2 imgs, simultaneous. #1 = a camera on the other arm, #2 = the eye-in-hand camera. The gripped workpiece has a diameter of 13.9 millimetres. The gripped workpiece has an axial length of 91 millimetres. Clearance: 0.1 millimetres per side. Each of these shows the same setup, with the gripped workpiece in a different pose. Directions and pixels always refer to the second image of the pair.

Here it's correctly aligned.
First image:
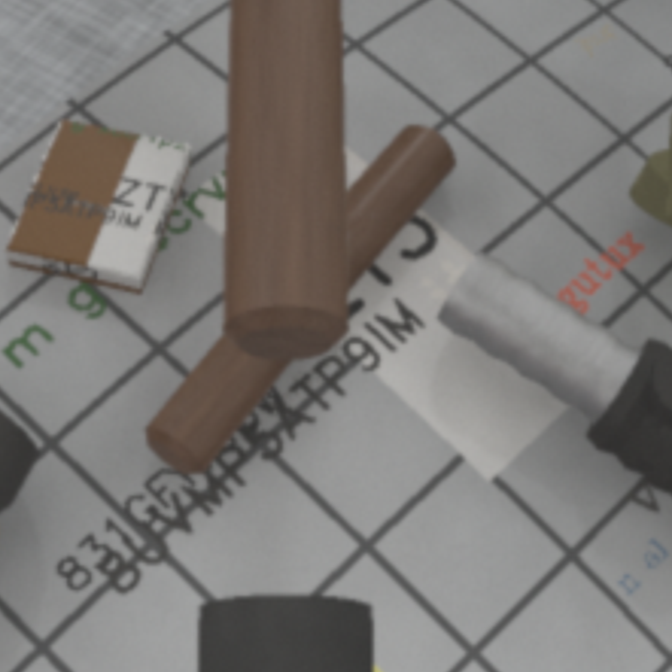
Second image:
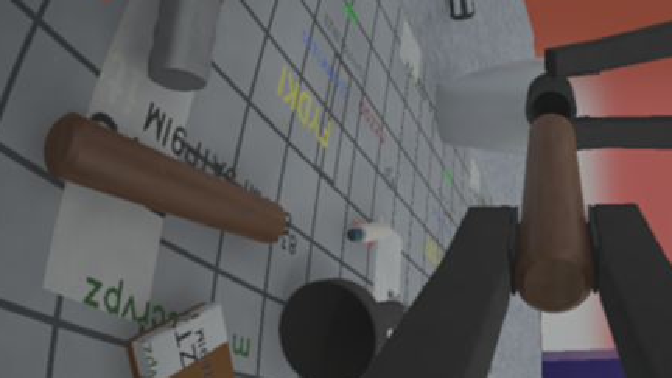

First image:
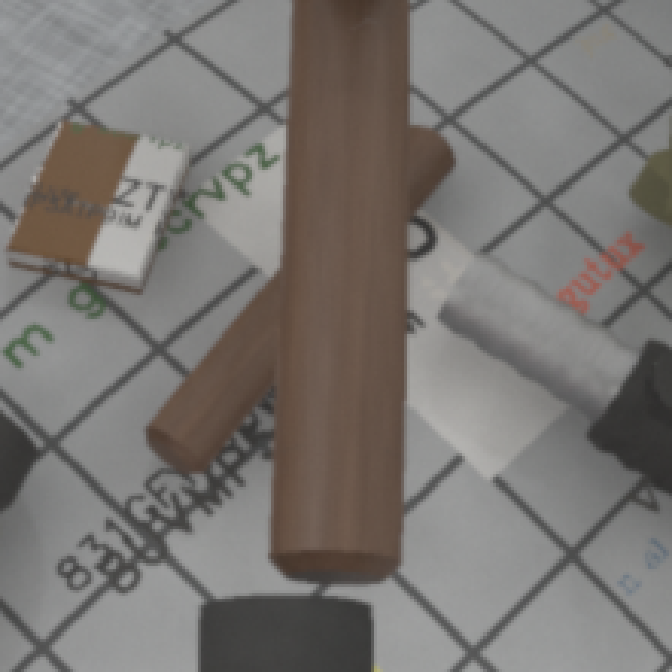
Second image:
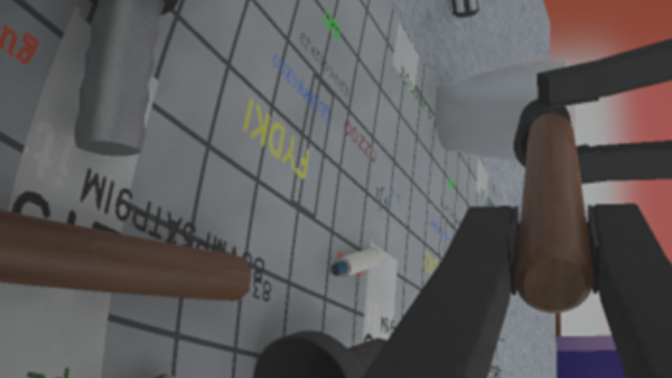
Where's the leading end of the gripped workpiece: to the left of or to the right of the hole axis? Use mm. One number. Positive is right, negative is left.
2.4

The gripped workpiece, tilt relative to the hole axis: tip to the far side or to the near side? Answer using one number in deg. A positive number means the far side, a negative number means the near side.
2
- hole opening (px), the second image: (542, 146)

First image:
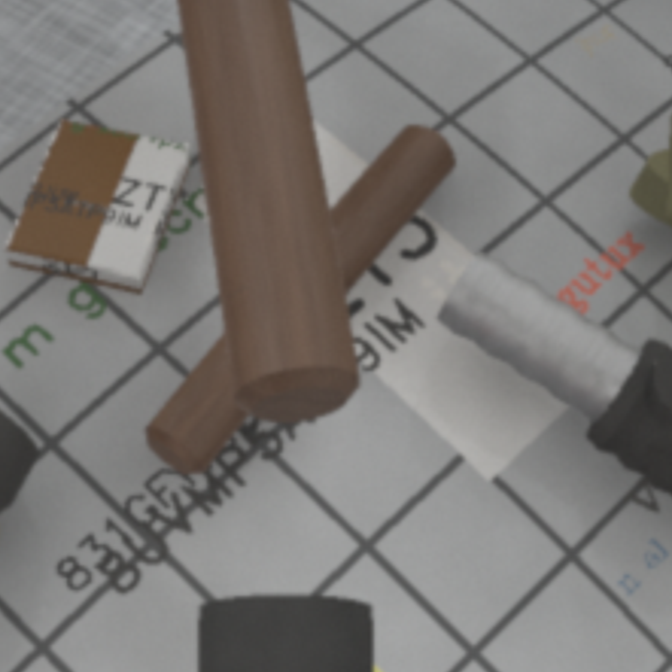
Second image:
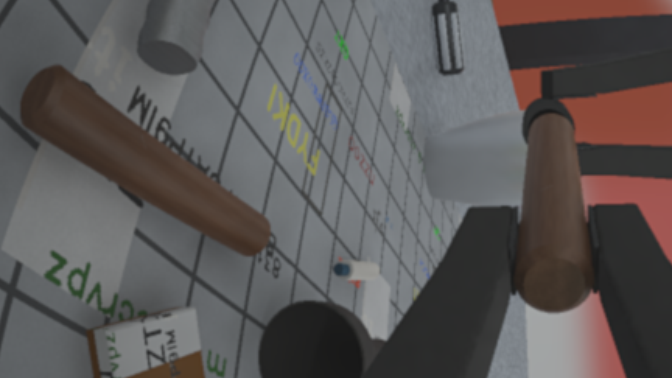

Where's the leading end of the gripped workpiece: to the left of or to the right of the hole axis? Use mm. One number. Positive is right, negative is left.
0.3

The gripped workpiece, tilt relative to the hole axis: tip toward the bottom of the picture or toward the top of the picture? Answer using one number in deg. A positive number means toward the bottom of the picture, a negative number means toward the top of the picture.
-8
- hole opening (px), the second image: (548, 129)

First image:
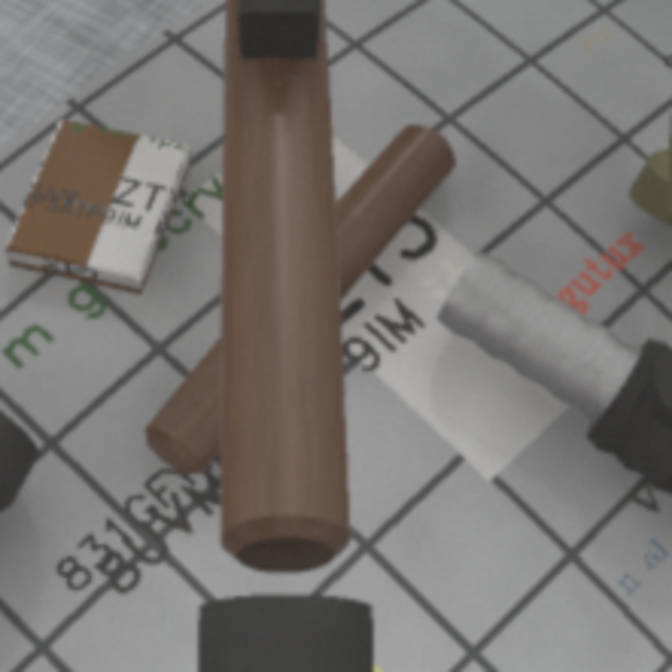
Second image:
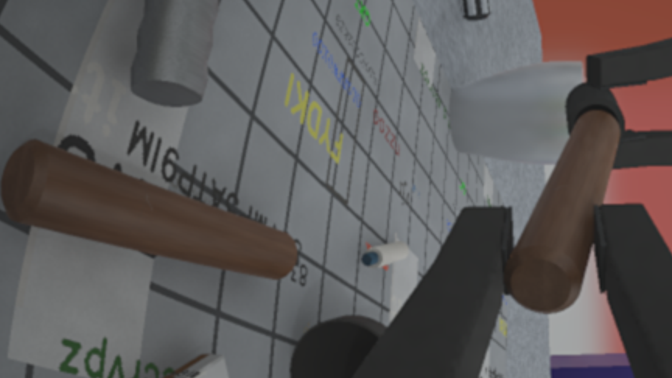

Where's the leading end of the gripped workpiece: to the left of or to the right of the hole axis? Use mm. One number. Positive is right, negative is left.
0.0
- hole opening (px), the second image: (596, 125)

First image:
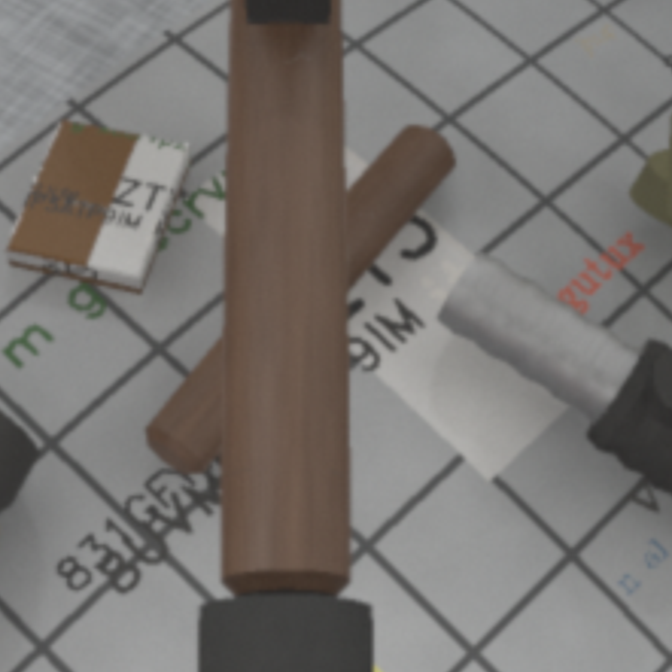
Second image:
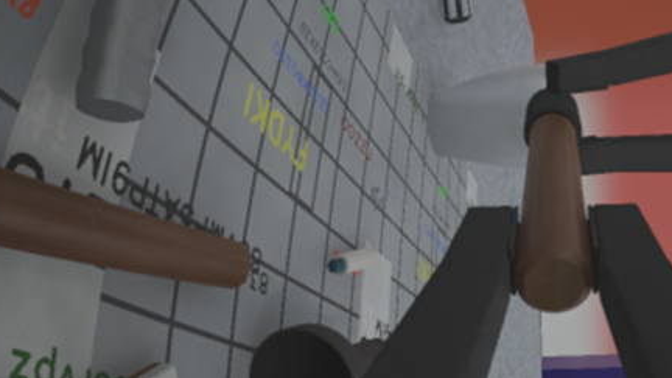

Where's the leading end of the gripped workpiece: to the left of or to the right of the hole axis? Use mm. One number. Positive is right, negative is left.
-0.1

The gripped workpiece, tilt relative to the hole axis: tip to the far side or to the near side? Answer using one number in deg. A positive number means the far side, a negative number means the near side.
0
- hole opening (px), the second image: (552, 132)
